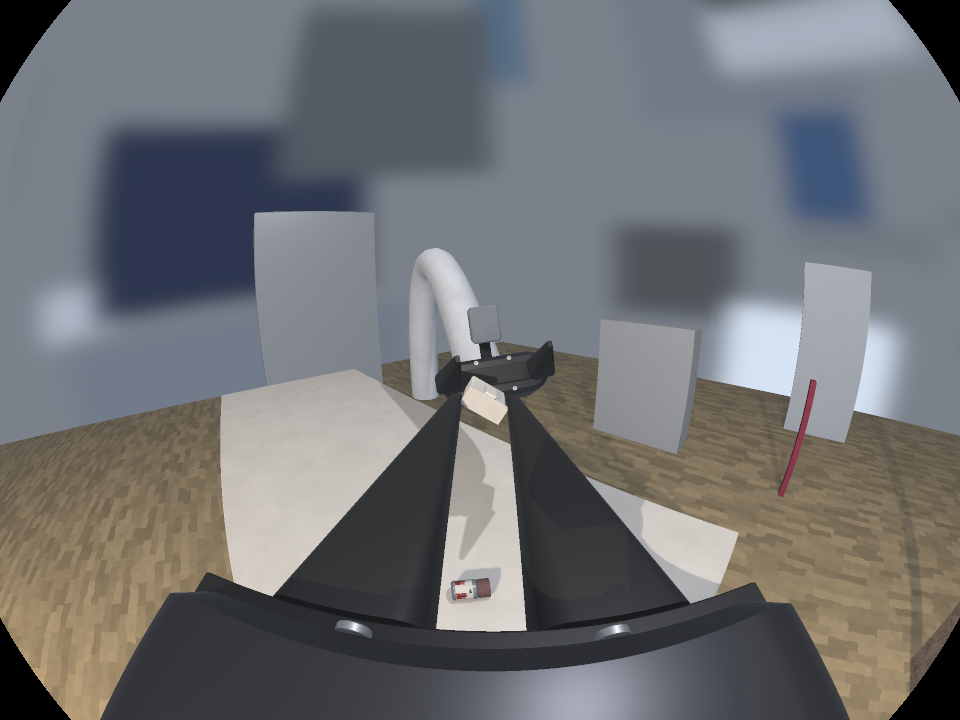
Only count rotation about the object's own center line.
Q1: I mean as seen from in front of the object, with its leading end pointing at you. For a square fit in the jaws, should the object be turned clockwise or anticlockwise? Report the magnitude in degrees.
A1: clockwise, 29°
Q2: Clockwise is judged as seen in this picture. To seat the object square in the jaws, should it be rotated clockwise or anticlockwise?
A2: anticlockwise
